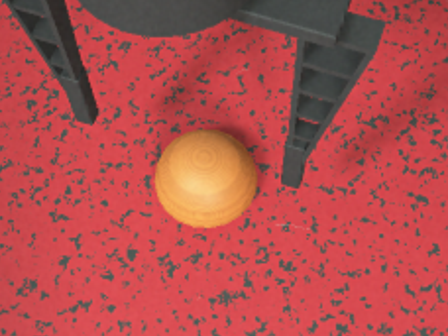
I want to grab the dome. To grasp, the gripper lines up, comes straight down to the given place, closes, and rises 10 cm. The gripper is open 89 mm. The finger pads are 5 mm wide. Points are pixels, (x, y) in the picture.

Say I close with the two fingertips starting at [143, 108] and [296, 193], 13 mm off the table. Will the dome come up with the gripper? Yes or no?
No
